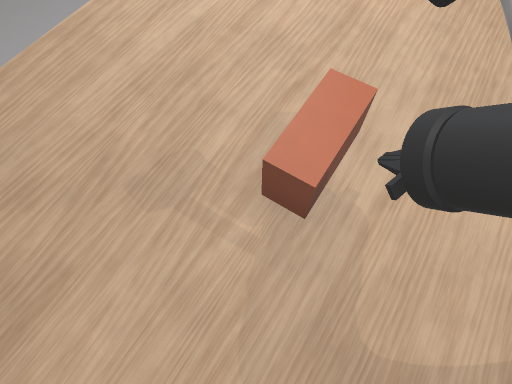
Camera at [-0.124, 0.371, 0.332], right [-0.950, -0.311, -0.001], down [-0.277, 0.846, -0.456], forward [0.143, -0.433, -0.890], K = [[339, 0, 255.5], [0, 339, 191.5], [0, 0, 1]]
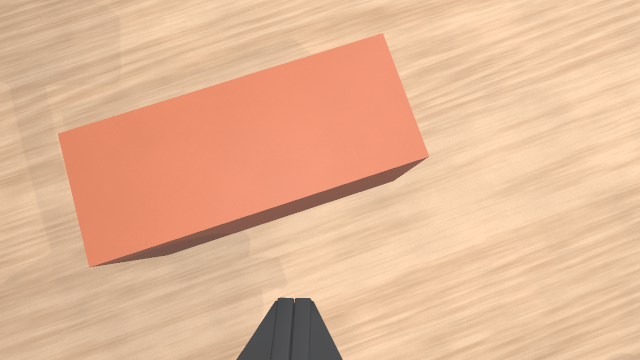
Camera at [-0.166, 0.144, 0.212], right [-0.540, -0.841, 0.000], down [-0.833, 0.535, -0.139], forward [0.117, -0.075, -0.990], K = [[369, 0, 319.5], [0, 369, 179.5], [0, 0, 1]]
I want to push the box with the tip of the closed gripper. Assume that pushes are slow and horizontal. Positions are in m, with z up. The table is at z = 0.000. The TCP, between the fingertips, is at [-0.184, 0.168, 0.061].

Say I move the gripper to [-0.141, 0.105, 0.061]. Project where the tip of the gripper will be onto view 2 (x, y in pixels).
[367, 130]

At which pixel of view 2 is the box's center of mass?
[257, 161]

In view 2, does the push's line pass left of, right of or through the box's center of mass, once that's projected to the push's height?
Right of it

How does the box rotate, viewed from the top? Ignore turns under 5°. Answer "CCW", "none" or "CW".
CCW

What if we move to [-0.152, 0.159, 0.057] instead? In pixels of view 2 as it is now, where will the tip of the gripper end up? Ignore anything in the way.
[272, 222]

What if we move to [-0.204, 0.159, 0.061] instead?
[340, 335]

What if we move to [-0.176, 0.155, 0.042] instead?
[311, 263]

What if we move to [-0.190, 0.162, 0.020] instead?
[316, 290]

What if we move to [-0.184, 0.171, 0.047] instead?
[290, 301]
